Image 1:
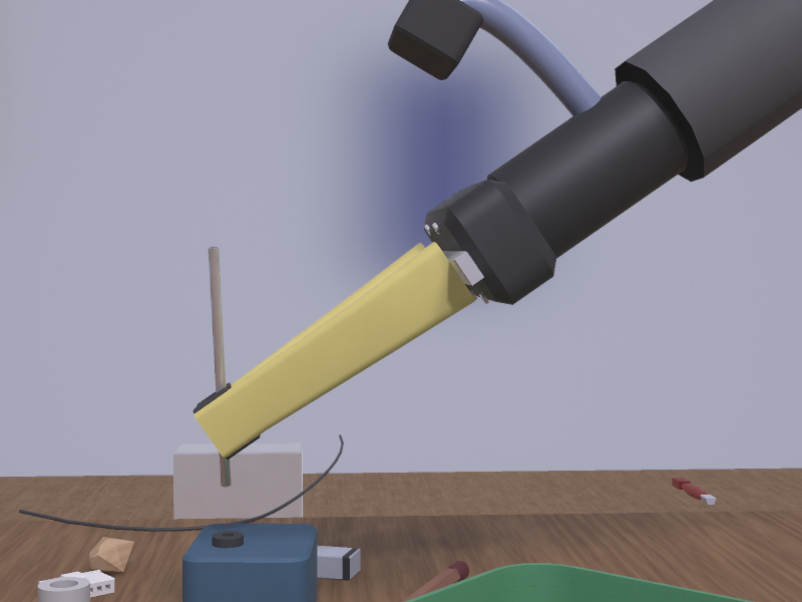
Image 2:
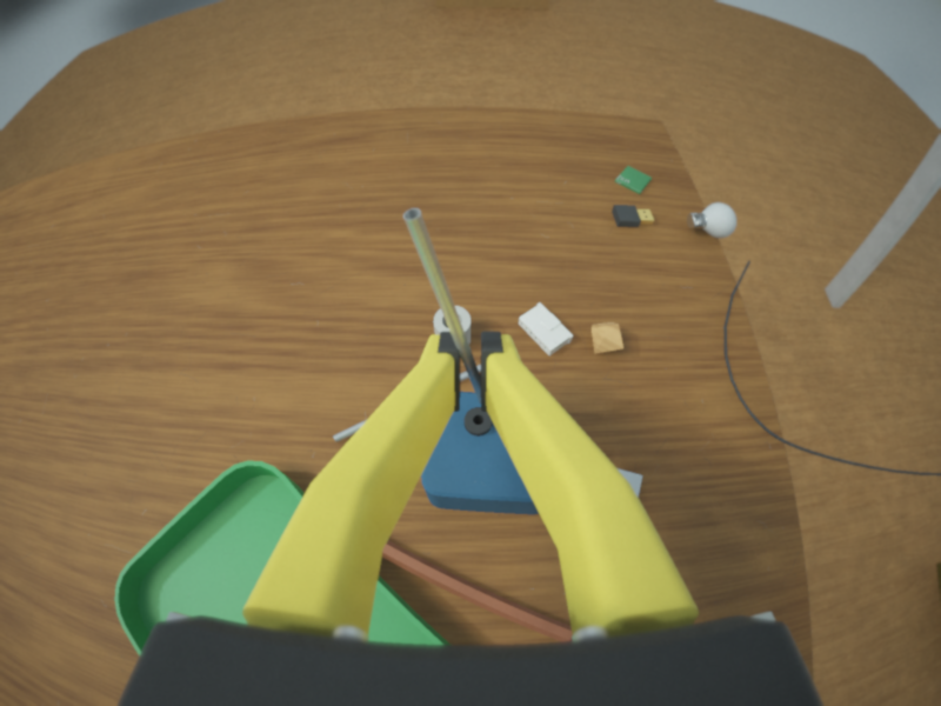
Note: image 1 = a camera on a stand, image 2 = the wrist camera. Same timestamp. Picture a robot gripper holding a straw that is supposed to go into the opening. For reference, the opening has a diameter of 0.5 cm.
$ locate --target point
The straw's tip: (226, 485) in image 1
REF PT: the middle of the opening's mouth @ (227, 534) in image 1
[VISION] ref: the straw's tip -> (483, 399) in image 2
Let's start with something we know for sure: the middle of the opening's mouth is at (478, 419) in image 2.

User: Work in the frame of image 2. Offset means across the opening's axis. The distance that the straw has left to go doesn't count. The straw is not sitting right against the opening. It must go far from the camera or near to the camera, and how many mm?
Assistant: Near to the camera, by 1 mm.
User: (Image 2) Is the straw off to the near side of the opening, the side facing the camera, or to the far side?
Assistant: far
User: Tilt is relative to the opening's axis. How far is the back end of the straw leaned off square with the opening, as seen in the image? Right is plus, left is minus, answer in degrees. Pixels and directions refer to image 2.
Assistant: -11°
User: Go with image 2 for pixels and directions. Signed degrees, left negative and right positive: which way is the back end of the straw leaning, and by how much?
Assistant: -11°
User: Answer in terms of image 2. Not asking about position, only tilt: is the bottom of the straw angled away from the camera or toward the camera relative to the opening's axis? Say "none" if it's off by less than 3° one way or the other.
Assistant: none
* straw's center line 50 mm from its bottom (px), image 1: (219, 371)
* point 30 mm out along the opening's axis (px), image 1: (227, 464)
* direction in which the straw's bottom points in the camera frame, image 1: [0.01, 0.97, 0.24]
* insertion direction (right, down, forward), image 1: [0.00, 1.00, 0.04]
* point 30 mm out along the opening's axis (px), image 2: (479, 391)
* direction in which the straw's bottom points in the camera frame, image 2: [0.19, 0.52, 0.83]
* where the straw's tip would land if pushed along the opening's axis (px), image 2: (482, 418)
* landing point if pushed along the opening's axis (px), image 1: (226, 533)
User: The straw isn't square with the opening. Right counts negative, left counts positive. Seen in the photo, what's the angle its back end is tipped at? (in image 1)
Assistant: 3°
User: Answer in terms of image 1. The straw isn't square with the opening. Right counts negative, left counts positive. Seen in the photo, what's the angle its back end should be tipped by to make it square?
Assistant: -3°
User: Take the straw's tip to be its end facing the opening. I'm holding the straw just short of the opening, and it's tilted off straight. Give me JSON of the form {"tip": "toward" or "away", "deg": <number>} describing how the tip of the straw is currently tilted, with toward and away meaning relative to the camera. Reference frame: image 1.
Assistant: {"tip": "away", "deg": 11}
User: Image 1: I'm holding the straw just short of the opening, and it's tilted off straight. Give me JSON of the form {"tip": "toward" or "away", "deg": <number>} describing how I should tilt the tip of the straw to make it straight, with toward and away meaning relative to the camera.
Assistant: {"tip": "toward", "deg": 11}
